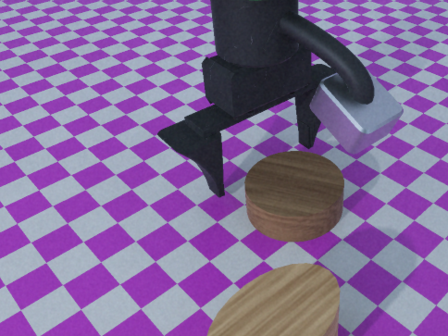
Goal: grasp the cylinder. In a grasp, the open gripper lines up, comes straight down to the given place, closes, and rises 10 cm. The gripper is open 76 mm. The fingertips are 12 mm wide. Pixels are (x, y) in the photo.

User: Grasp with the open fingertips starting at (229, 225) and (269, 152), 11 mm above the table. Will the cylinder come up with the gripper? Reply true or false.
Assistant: false
